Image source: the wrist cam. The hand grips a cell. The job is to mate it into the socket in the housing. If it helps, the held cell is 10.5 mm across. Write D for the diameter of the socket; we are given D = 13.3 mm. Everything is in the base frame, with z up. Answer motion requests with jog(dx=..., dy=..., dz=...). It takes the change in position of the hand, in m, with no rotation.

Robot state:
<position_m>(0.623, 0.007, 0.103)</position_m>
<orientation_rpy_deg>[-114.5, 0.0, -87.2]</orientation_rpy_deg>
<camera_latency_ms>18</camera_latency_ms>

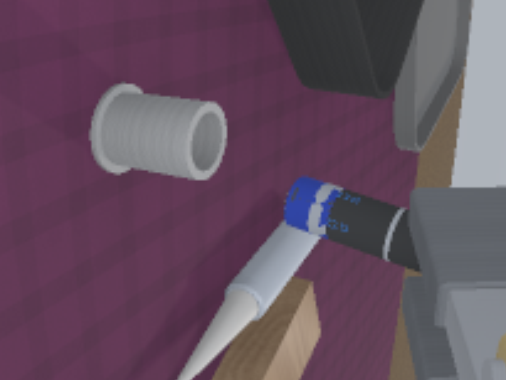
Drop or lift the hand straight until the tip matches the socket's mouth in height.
jog(dx=0.000, dy=0.000, dz=-0.024)
